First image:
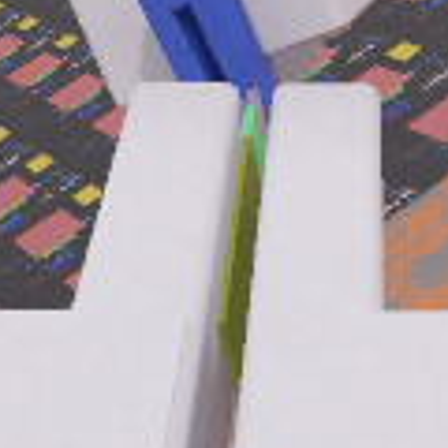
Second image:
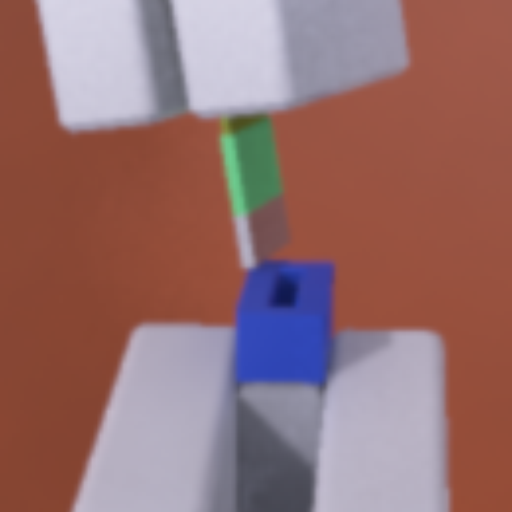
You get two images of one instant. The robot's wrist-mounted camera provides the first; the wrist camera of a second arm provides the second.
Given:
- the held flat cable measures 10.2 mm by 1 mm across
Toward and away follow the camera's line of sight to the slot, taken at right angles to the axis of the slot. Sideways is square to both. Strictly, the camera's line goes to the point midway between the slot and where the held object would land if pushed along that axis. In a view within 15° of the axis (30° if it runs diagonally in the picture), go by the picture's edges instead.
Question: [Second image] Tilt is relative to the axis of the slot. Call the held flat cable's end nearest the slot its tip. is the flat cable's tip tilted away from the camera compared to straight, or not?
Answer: no
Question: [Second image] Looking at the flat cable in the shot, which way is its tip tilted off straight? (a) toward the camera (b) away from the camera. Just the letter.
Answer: a
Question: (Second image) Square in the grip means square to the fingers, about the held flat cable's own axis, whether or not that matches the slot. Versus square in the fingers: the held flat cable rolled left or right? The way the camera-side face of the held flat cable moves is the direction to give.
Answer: Right
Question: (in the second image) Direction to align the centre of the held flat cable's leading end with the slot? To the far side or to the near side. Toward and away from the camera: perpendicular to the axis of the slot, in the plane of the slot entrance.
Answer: Near side
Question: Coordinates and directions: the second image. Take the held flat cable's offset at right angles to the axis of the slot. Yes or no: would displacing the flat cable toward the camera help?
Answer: Yes
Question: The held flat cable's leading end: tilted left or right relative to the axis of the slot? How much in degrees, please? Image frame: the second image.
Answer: 10° right
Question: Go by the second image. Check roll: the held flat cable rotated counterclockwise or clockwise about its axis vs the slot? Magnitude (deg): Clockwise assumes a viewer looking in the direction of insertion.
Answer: 12° clockwise
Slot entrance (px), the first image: [207, 65]
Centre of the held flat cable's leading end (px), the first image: [265, 141]
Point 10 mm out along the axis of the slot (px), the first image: [176, 111]
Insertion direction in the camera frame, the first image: [0.16, -0.41, 0.90]
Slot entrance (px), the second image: [287, 286]
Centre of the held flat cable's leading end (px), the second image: [267, 254]
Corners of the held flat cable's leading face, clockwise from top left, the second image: [242, 268], [279, 243], [290, 241], [255, 267]
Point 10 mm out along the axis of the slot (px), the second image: [288, 152]
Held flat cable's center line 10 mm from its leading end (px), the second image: [246, 126]
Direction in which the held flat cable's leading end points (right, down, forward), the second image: [0.14, 0.96, 0.24]
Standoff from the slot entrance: 0 mm
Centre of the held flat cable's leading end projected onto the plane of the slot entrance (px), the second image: [267, 259]
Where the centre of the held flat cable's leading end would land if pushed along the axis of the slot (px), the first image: [266, 139]
